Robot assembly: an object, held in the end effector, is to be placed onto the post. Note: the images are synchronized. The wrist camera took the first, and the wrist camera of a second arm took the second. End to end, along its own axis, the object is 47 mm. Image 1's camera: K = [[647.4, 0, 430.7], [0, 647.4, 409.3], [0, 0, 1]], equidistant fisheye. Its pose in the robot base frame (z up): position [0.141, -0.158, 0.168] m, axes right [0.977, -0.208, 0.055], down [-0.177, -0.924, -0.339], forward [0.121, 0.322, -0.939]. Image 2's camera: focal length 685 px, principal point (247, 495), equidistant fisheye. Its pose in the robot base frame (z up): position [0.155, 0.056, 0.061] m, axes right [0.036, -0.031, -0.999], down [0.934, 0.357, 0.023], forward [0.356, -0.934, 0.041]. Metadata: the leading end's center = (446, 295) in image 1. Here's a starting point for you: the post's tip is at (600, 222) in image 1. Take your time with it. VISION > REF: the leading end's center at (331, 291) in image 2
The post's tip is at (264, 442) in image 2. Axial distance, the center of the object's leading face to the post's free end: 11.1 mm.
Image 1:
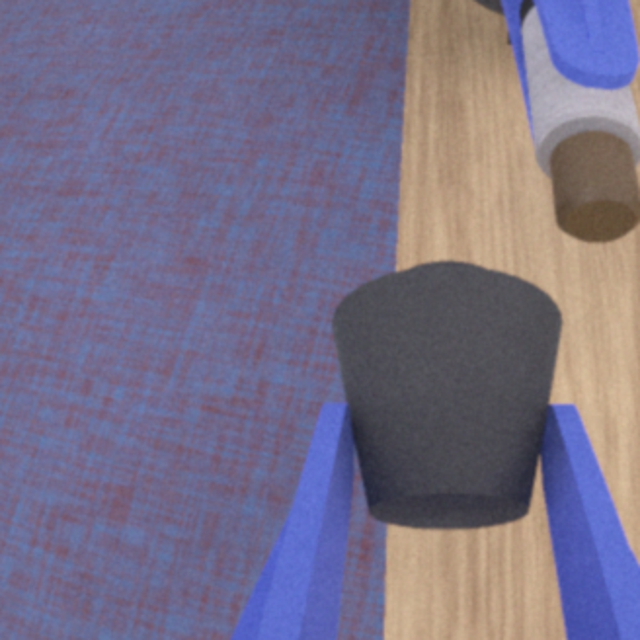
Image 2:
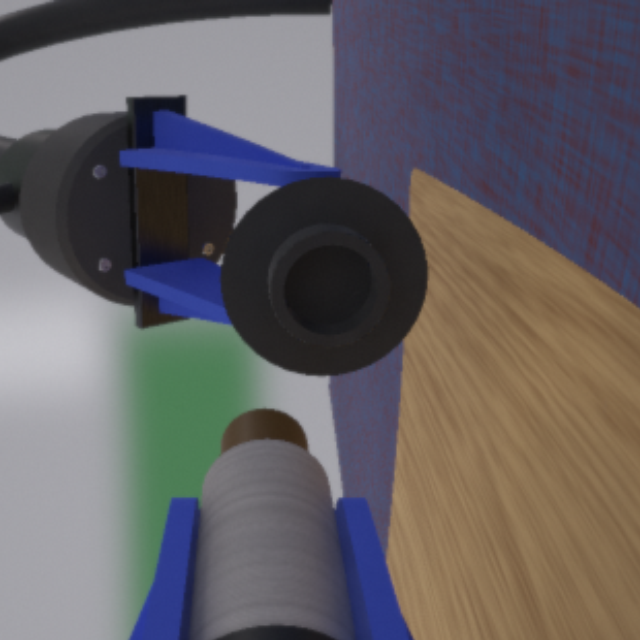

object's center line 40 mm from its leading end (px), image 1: (448, 476)
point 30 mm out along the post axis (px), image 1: (616, 350)
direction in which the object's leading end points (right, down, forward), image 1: [0.00, -0.93, 0.38]
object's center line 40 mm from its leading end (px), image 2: (311, 251)
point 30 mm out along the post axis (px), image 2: (261, 384)
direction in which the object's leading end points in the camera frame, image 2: [0.02, 0.54, -0.84]
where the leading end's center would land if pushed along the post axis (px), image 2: (337, 307)
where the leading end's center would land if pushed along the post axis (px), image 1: (447, 253)
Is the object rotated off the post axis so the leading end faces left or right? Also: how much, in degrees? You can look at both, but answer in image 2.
right, 1.4°
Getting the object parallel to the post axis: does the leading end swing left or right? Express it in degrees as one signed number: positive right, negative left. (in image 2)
-1.4
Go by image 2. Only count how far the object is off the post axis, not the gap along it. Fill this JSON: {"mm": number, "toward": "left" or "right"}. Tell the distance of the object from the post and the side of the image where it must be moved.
{"mm": 19.6, "toward": "left"}
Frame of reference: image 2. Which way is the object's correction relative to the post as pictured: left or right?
Left
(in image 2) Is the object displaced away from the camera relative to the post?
No
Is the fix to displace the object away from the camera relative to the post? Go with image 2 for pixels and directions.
Yes
